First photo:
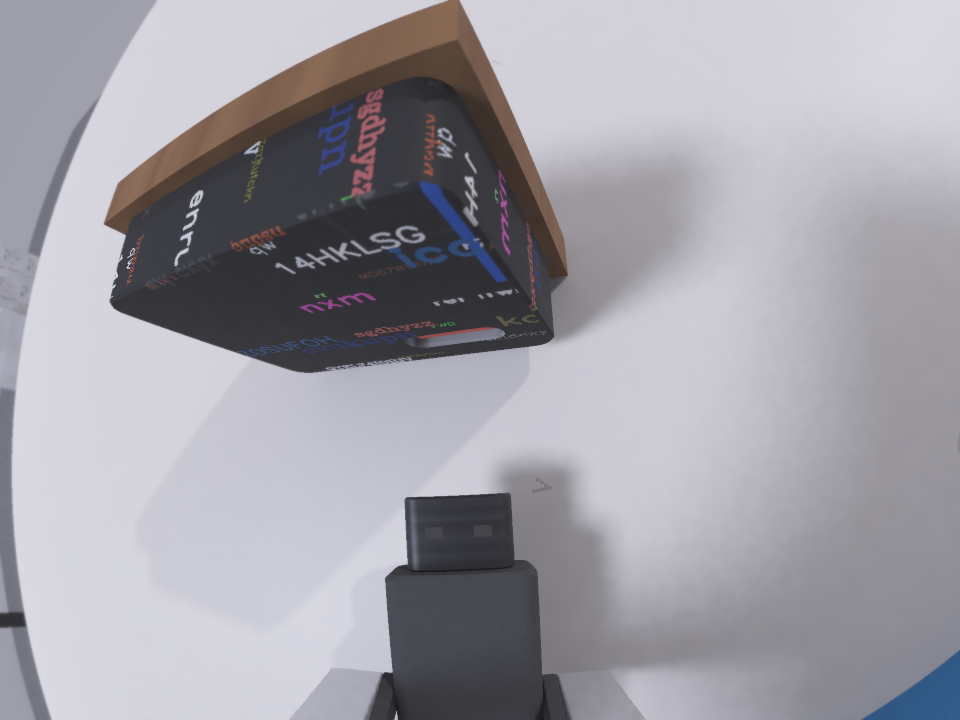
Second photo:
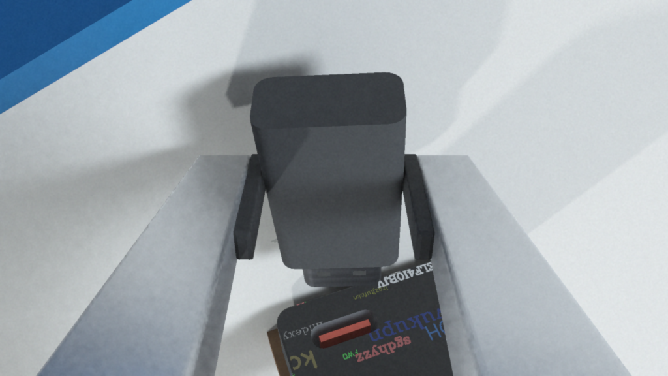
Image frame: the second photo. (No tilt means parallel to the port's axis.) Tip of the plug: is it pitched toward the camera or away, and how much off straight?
Away, 2°
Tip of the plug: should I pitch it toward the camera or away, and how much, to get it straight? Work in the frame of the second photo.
Toward, 2°
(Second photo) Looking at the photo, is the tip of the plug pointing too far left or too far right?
It's pointing too far right.
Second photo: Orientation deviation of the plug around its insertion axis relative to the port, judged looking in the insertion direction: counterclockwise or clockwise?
clockwise
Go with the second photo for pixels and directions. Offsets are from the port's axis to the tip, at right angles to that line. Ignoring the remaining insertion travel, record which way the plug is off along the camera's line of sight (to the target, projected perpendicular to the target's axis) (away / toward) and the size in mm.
Toward, 0.7 mm
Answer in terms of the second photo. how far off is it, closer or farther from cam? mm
closer, 0.7 mm
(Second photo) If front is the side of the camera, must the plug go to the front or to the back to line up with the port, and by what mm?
To the back, 0.7 mm.
